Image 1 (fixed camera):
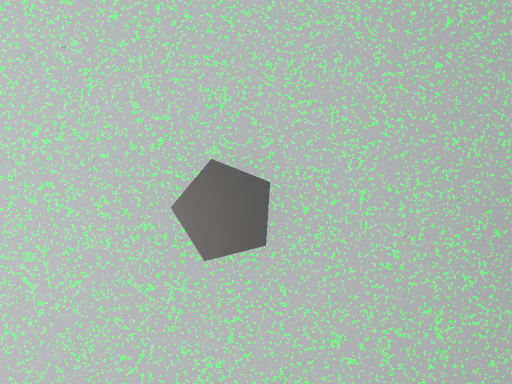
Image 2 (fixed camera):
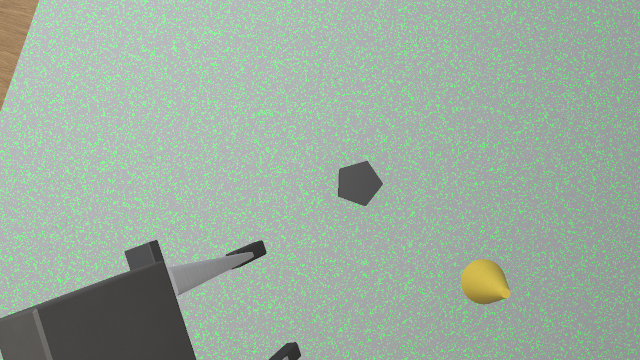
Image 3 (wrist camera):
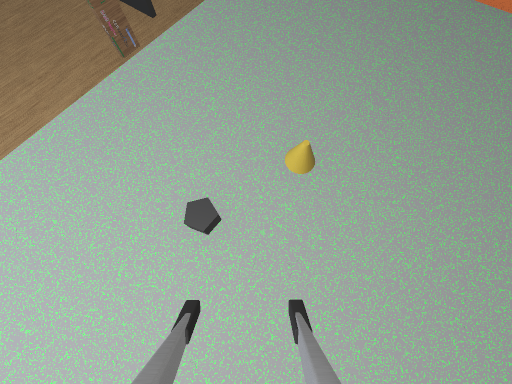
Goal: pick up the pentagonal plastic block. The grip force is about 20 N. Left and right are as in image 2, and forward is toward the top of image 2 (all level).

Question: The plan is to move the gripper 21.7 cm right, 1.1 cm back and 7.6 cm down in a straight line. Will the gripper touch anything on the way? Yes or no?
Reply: No
